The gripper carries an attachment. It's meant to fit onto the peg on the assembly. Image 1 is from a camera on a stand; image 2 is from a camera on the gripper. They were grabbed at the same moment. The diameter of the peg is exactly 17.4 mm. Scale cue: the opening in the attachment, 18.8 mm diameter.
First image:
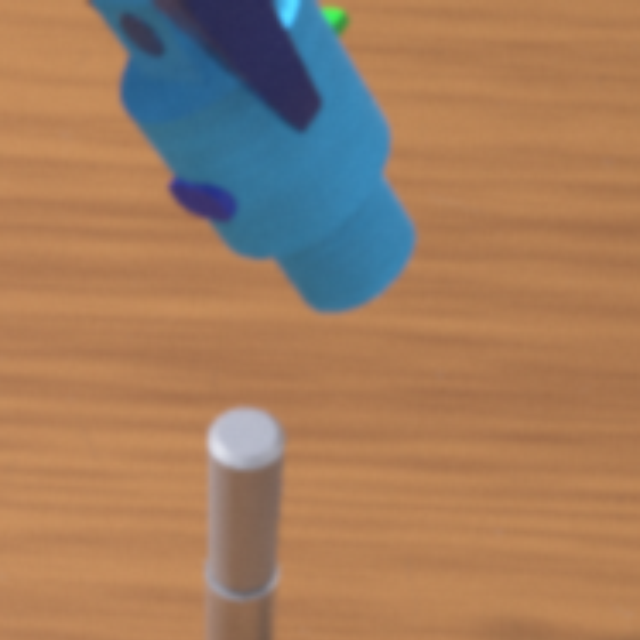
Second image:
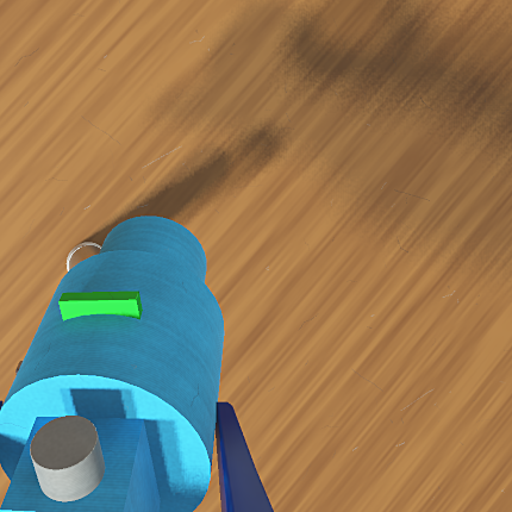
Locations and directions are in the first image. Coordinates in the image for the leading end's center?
[357, 261]

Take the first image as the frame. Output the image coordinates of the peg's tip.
[246, 432]

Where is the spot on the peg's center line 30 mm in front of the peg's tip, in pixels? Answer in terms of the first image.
[250, 336]

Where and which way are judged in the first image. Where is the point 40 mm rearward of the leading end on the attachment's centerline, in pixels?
[263, 121]

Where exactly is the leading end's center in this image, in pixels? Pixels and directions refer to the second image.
[153, 261]

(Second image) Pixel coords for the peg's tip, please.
[133, 337]

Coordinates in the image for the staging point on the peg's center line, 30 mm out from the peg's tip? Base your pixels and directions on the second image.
[156, 374]

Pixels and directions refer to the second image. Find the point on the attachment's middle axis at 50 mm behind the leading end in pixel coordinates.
[112, 412]

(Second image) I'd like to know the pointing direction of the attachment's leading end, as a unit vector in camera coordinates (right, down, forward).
[0.17, -0.43, 0.88]

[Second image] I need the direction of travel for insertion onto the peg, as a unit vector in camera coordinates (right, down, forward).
[-0.21, -0.06, 0.98]

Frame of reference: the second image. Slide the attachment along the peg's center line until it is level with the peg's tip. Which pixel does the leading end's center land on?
[130, 239]

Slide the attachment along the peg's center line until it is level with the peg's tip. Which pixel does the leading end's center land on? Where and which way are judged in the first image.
[345, 365]

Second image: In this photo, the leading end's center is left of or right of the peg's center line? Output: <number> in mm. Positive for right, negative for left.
-1

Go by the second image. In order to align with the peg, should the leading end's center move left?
no

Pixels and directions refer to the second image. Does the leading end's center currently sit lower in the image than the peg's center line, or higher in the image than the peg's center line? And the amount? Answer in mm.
higher, 30 mm

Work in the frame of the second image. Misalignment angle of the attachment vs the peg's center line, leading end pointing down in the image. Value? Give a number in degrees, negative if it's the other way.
-22

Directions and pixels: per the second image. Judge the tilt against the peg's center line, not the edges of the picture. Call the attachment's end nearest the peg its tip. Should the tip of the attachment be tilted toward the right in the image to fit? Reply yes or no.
no

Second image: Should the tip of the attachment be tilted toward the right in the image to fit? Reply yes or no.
no
